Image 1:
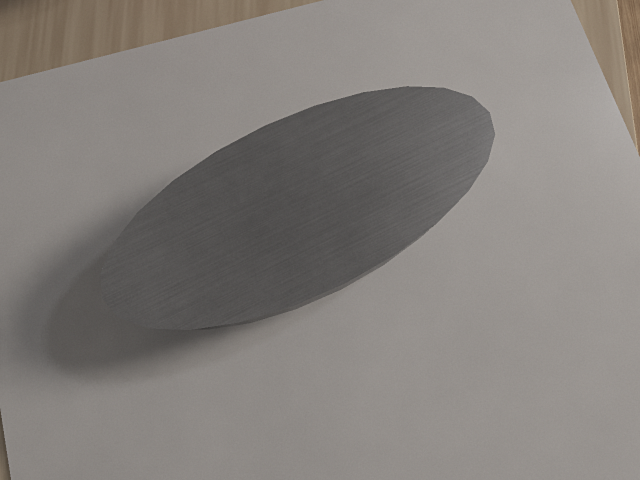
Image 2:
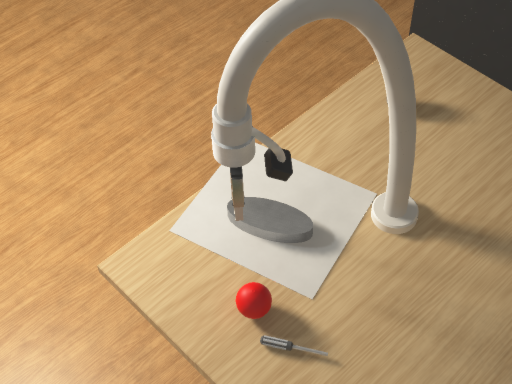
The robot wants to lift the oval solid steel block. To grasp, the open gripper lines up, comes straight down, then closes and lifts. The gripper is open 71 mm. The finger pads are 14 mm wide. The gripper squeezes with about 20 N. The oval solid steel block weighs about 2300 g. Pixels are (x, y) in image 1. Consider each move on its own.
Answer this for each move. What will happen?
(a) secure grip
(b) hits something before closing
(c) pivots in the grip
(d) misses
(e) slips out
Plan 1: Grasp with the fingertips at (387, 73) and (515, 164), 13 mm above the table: e
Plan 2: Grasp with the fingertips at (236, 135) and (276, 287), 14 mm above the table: b
